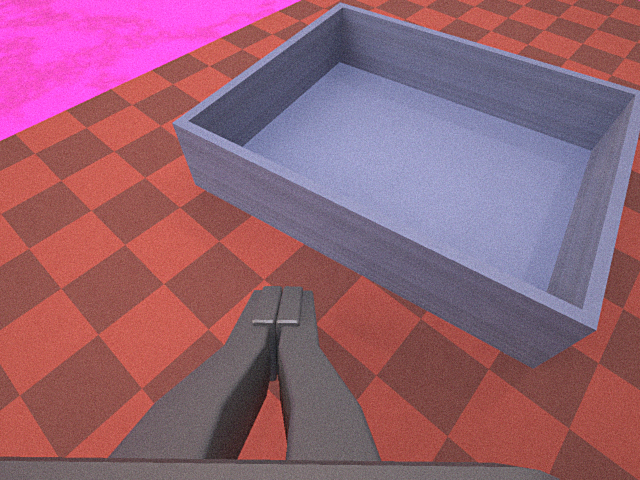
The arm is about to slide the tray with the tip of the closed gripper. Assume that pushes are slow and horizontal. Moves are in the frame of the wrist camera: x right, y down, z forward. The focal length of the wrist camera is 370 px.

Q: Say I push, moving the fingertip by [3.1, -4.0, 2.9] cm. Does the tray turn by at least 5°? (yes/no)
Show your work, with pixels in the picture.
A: The push goes from [283, 312] to [373, 190].
In the picture, it goes mostly up.
The center of mass is at [410, 151]. Projected to the push's height, it's at [412, 141].
The push's line passes through the center of mass.
Pushing up, through the center of mass, slides it with almost no turn.
Answer: no

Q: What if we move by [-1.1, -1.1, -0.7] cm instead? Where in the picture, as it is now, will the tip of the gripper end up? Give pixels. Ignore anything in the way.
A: [241, 276]

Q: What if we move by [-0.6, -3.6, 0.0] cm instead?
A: [261, 192]

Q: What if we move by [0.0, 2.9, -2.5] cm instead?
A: [272, 462]
